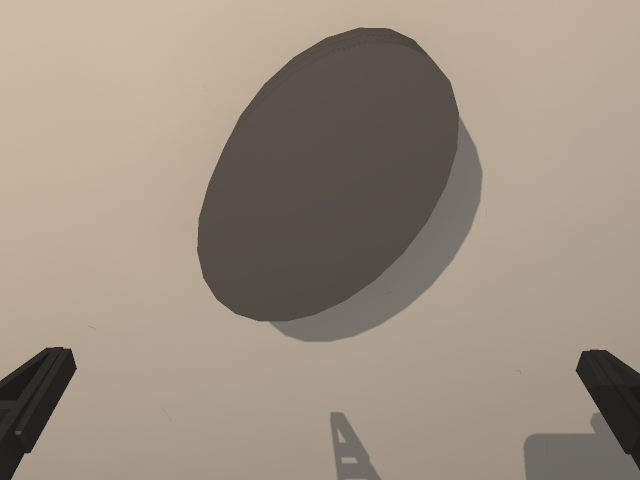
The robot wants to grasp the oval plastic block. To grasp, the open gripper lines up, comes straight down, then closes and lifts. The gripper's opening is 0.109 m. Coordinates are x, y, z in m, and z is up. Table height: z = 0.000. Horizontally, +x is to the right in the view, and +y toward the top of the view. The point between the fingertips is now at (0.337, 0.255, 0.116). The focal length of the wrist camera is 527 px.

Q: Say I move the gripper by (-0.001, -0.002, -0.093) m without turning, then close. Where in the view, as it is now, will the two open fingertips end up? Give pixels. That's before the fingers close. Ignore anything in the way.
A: (173, 187) and (466, 190)

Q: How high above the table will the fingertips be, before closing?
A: 0.023 m

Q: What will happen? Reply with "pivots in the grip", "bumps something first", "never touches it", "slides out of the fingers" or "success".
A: success
